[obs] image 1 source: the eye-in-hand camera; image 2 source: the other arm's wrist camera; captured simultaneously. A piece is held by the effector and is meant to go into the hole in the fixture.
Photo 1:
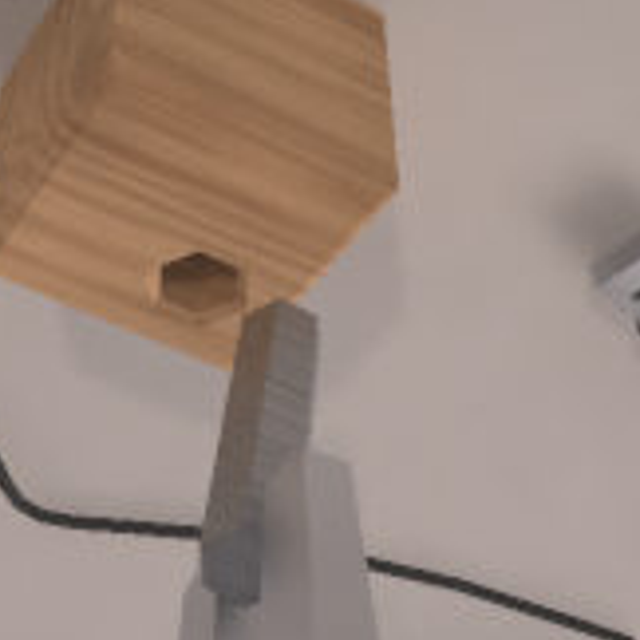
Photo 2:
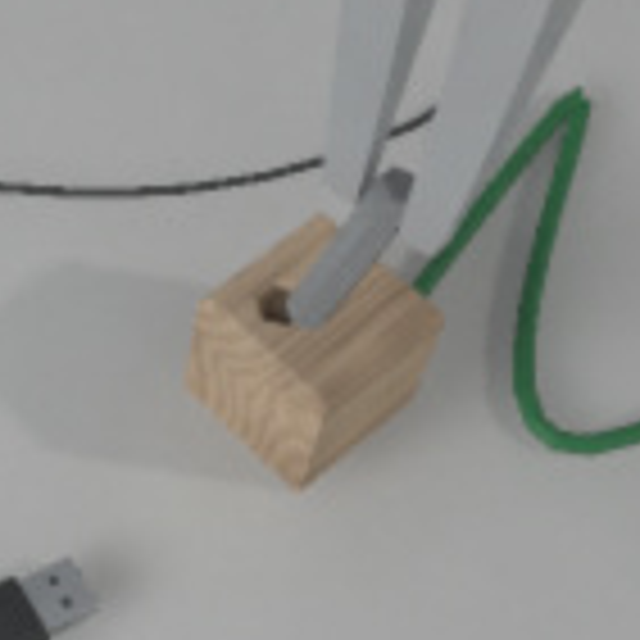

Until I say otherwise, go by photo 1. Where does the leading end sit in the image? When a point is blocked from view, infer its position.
[281, 332]

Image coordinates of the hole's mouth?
[197, 289]

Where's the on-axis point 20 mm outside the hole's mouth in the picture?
[192, 427]

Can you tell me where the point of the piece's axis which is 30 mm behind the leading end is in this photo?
[255, 509]

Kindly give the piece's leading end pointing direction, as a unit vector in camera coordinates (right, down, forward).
[0.10, -0.53, 0.84]

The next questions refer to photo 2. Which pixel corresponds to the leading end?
[306, 313]

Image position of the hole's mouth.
[281, 302]

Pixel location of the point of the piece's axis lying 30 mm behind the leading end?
[380, 216]

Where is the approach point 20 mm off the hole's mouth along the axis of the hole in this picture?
[297, 240]

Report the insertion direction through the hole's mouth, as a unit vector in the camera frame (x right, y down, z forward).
[0.01, 0.50, 0.87]

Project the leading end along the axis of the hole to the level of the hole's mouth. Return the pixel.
[296, 346]

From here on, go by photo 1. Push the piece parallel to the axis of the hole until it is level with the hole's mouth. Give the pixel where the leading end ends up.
[280, 257]

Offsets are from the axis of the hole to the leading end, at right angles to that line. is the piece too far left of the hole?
no

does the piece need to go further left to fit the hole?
yes

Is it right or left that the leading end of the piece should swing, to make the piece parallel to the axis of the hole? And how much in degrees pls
left, 5°

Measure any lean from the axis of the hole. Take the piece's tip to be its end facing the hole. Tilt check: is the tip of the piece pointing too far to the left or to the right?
right

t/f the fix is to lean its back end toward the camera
false

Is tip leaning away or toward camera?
away

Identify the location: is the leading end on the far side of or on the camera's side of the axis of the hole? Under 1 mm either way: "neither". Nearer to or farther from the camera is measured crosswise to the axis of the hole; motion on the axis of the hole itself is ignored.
camera's side

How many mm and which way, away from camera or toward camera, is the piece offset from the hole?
5.2 mm toward the camera.

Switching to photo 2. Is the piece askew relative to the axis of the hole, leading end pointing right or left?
left

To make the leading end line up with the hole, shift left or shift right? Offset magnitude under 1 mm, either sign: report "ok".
left

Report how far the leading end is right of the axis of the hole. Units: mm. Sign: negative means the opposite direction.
4.9
